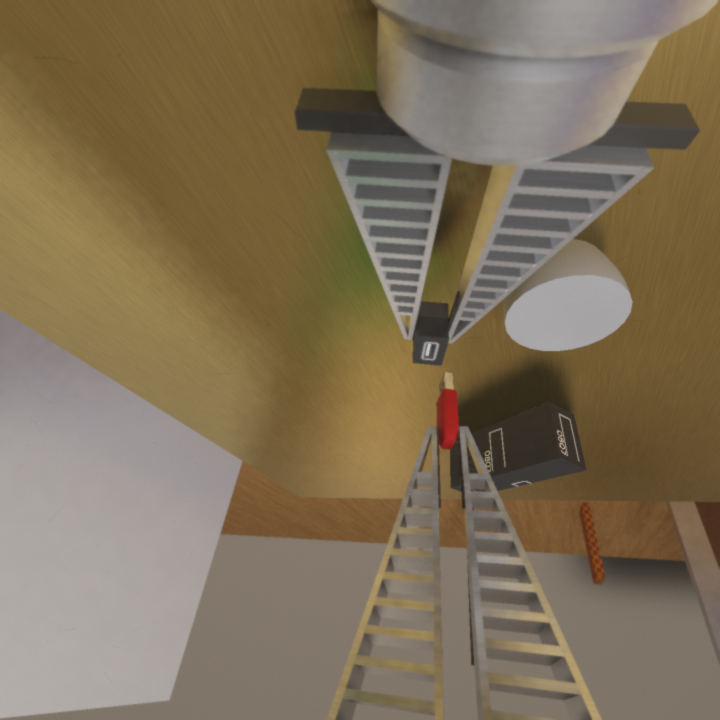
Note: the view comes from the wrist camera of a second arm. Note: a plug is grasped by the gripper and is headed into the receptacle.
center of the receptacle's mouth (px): (429, 351)
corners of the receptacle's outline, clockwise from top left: (426, 343), (436, 344), (433, 359), (423, 358)
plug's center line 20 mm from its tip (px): (446, 409)
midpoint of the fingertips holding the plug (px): (447, 428)
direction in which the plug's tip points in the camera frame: [0.12, -0.74, 0.66]
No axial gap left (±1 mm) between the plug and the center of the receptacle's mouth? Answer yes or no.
yes
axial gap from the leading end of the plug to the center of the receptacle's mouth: 0.6 mm
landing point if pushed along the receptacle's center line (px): (445, 378)
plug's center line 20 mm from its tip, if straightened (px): (446, 411)
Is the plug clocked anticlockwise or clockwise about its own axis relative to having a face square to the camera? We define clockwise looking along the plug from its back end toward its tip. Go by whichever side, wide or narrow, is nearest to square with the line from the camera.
clockwise
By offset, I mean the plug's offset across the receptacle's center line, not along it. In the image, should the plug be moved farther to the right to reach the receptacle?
No
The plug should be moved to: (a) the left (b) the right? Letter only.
a
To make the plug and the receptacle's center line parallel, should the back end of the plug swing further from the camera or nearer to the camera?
further
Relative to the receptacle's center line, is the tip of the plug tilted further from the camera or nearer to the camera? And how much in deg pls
5 degrees further
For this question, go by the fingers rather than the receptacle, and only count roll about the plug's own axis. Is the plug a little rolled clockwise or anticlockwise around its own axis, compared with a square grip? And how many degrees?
15 degrees clockwise
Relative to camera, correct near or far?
Near
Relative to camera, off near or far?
Far
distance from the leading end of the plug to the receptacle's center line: 25.6 mm
